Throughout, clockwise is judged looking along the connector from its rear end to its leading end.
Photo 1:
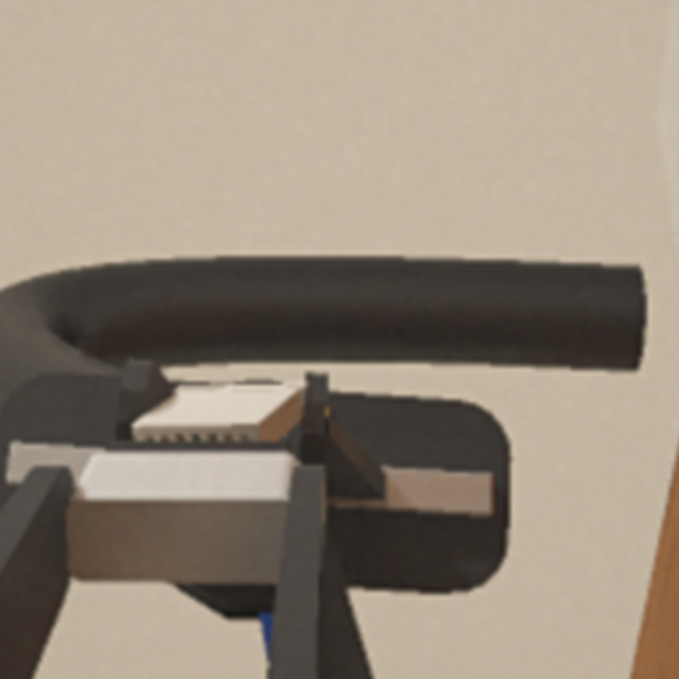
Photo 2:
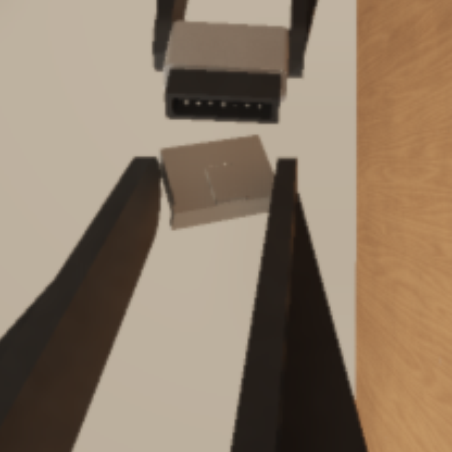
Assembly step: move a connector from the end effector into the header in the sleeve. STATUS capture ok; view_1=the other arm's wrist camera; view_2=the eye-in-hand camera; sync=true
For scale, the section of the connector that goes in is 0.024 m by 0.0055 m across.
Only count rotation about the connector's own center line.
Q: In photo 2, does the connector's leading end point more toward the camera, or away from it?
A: away
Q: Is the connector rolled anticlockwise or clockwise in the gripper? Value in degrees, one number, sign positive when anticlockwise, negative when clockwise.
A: -14
